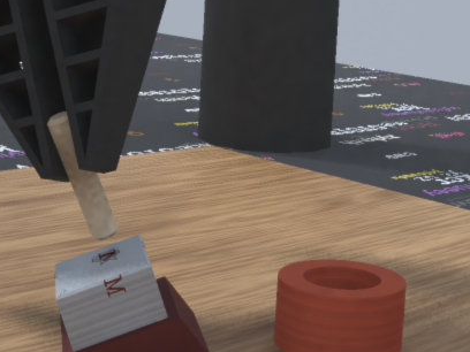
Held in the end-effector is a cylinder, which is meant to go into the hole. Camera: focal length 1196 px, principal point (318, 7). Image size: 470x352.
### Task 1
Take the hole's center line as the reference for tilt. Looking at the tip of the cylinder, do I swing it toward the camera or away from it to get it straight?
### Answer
Toward
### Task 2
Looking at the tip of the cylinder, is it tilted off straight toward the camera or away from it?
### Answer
Away
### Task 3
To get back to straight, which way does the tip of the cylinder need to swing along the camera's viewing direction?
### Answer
Toward the camera
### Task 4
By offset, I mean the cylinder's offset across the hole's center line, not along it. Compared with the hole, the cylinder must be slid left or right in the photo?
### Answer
Left
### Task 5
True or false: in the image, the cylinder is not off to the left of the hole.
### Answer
True
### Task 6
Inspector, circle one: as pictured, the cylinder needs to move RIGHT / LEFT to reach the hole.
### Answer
Left
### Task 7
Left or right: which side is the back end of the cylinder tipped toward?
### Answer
Left
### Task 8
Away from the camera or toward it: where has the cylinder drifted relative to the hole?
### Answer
Away from it
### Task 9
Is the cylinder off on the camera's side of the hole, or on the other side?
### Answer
the other side
